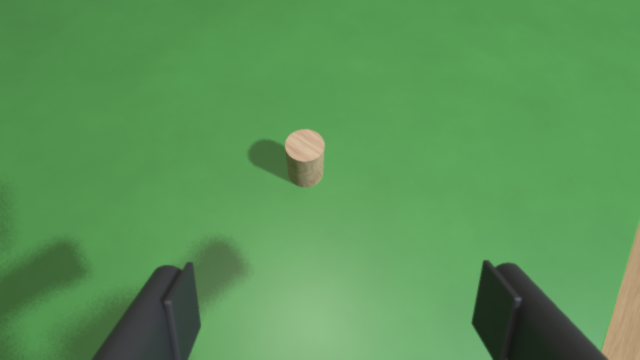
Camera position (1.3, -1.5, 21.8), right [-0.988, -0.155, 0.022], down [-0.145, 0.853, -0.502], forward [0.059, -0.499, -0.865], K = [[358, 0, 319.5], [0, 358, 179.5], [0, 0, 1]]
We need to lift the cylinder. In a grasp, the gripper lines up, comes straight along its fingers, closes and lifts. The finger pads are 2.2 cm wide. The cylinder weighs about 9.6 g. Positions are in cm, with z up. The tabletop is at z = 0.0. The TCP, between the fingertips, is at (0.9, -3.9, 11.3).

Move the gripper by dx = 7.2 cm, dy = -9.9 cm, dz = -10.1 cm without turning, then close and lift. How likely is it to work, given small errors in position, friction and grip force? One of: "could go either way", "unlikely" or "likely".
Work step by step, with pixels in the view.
Open fingertips: (183, 162) and (301, 162)
Their height above the table: 1.2 cm
Way in: a finger hits the cylinder at (303, 161).
Answer: unlikely

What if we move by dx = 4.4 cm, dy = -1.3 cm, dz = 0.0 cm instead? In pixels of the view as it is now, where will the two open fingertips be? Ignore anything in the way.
(73, 228) and (331, 227)
